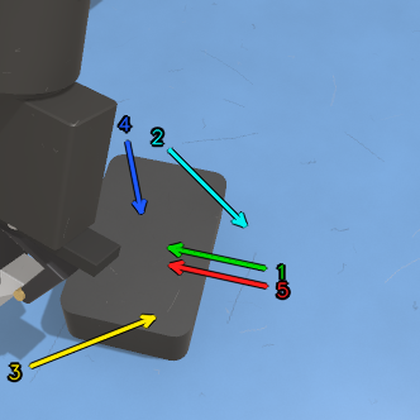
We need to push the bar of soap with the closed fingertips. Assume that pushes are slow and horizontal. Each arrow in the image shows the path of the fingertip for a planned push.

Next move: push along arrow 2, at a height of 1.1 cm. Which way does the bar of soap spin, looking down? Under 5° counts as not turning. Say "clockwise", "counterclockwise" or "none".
clockwise
